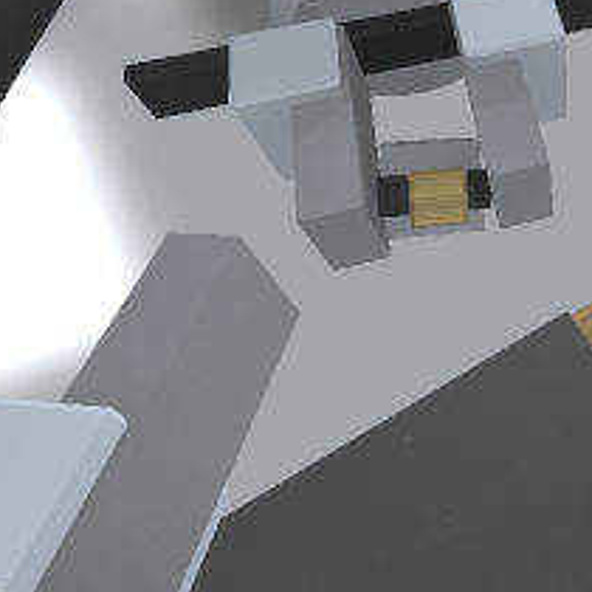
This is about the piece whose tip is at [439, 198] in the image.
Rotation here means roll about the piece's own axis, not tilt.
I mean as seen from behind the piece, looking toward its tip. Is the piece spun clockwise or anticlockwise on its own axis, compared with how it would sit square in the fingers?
anticlockwise
